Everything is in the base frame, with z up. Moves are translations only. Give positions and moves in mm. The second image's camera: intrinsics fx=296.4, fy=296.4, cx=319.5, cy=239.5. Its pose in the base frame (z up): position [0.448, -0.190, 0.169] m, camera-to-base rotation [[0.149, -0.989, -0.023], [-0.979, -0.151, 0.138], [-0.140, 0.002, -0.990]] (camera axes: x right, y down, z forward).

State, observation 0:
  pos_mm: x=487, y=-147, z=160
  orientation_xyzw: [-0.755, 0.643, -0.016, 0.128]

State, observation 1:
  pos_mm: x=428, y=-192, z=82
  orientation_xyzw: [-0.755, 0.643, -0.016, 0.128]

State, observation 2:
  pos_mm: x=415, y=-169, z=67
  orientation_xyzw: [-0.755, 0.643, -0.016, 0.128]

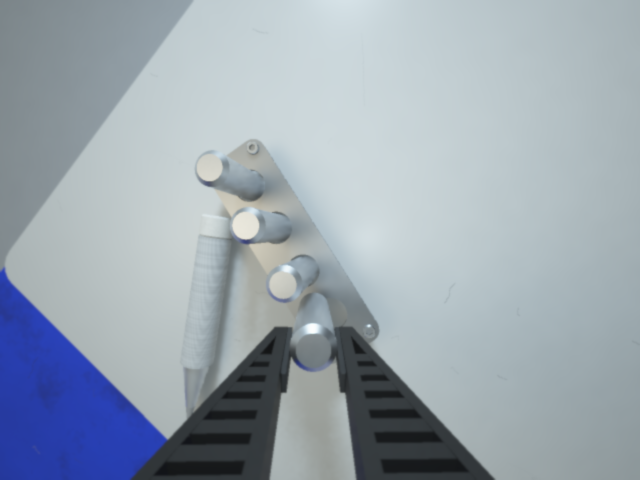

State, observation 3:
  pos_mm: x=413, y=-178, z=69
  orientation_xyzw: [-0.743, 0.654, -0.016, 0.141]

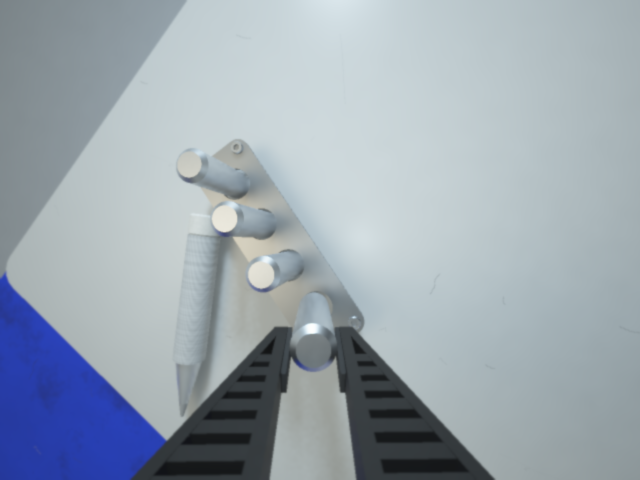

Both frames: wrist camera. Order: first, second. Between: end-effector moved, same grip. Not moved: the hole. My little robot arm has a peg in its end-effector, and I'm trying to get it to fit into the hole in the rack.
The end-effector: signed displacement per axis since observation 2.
x=-2, y=-9, z=2
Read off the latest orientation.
[-0.743, 0.654, -0.016, 0.141]
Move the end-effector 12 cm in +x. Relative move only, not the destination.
x=120, y=0, z=0
